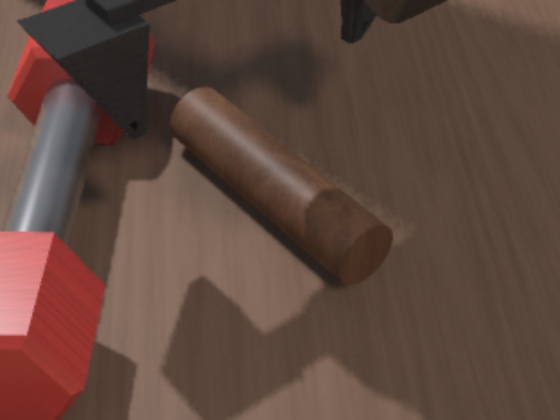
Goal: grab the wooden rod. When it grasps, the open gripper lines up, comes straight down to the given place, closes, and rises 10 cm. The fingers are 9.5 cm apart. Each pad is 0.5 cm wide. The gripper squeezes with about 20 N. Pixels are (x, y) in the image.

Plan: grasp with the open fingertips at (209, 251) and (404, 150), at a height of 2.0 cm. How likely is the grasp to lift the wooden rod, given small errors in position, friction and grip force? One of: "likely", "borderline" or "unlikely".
borderline
